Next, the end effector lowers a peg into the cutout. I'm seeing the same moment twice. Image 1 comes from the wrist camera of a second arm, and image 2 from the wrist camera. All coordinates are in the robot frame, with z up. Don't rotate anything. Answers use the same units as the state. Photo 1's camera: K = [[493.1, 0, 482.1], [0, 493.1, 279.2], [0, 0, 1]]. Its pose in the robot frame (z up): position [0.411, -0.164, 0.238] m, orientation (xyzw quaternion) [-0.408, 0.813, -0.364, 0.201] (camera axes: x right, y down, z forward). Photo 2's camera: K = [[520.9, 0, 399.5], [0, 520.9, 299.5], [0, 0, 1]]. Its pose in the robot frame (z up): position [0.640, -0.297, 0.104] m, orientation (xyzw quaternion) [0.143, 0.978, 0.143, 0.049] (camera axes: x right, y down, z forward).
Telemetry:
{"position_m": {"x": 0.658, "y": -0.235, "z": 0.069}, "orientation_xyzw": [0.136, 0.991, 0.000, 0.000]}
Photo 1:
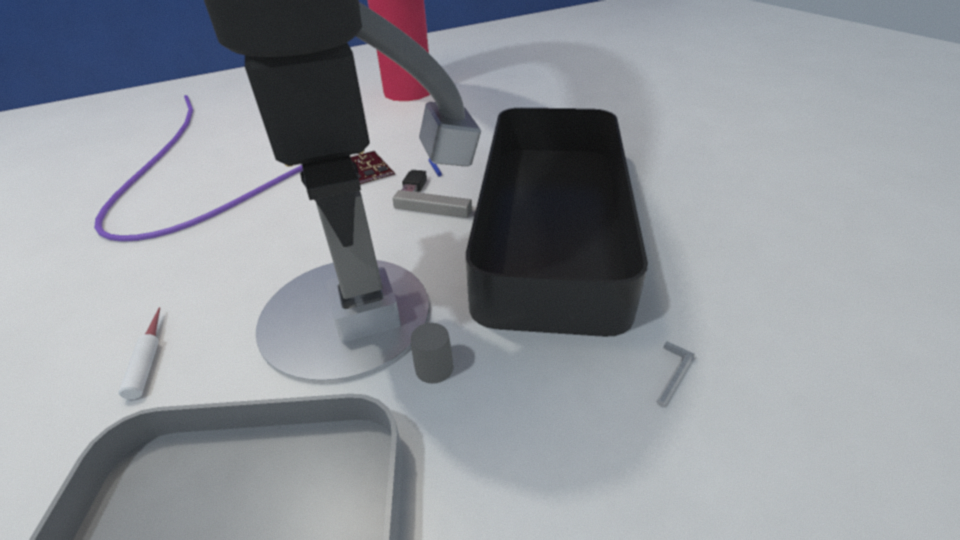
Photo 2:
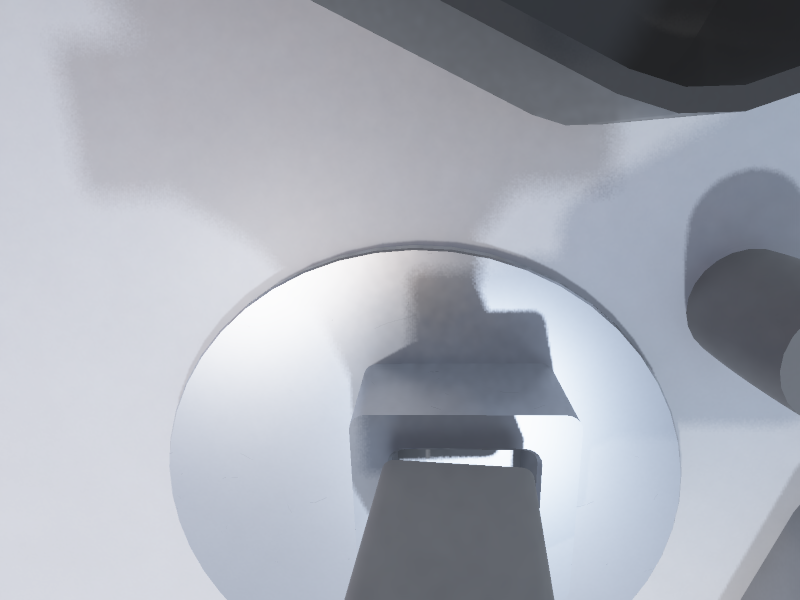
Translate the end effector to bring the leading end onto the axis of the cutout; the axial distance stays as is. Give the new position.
{"x": 0.657, "y": -0.233, "z": 0.069}
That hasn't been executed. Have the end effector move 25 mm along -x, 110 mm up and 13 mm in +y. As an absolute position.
{"x": 0.633, "y": -0.222, "z": 0.179}
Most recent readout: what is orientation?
[0.136, 0.991, 0.000, 0.000]
